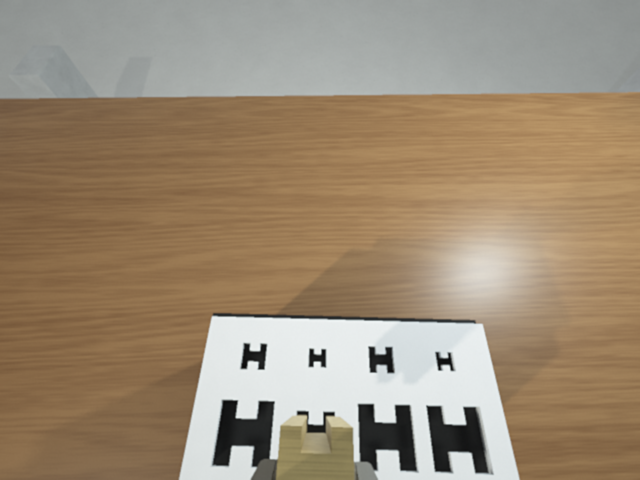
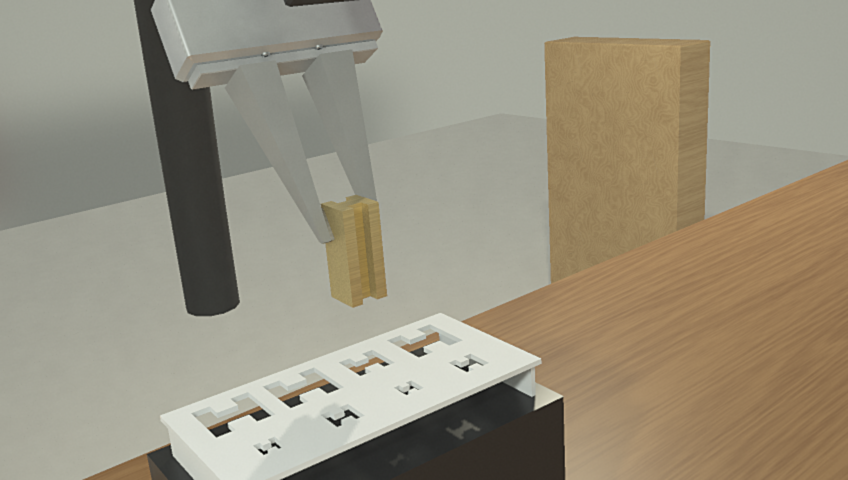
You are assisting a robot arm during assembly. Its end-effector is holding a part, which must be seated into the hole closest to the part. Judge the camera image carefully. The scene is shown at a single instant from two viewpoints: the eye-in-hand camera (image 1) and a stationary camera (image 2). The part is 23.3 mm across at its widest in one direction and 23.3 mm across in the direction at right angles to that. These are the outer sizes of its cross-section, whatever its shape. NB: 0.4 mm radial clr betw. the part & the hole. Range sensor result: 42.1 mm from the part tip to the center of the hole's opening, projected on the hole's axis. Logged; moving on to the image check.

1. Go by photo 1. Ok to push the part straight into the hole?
Yes. It's lined up and straight, so slide it straight in.
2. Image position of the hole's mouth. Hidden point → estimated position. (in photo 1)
(315, 434)
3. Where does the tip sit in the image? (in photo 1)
(315, 445)
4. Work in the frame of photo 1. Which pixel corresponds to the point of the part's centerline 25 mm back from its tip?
(315, 454)
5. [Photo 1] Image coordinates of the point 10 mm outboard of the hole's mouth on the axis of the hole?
(315, 436)
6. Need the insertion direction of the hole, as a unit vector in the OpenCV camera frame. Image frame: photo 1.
[-0.01, 0.48, 0.88]
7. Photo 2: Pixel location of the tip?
(359, 296)
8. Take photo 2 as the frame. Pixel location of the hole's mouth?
(366, 362)
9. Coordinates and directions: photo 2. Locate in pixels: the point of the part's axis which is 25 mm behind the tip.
(354, 255)
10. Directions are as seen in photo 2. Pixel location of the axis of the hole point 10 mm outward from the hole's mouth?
(365, 347)
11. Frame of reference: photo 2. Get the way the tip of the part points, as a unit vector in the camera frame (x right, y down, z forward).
[0.08, 0.95, 0.32]
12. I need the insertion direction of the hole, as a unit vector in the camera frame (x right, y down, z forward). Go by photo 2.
[0.08, 0.95, 0.31]
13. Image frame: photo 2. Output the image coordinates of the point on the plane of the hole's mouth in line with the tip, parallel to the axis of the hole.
(366, 362)
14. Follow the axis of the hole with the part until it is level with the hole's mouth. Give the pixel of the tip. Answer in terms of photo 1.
(316, 434)
